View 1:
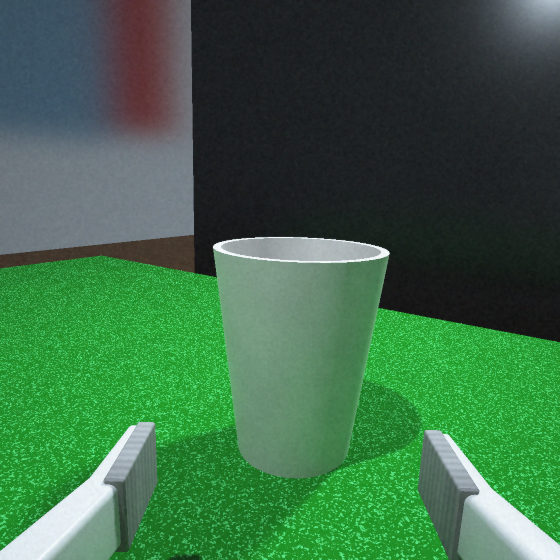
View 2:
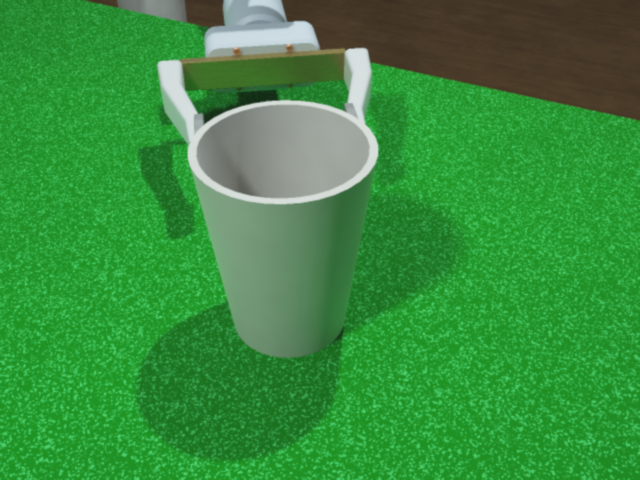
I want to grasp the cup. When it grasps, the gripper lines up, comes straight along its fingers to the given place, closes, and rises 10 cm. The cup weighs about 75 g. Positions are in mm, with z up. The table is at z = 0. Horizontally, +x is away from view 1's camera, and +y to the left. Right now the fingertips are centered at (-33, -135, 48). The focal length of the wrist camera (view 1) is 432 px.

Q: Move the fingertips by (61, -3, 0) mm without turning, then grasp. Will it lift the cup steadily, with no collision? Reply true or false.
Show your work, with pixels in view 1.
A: Open fingertips: (200, 370) and (382, 376)
Their height above the table: 48 mm
Way in: clear.
The fingers overlap it by 14 mm from their tips.
They meet a corner or a slope.
That's too steep for friction to hold.
Answer: false

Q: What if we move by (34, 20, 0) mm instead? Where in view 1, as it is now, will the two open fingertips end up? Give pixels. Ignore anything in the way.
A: (129, 397) and (340, 403)

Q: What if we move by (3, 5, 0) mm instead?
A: (142, 446) and (400, 453)

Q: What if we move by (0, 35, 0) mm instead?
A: (41, 449) and (305, 457)
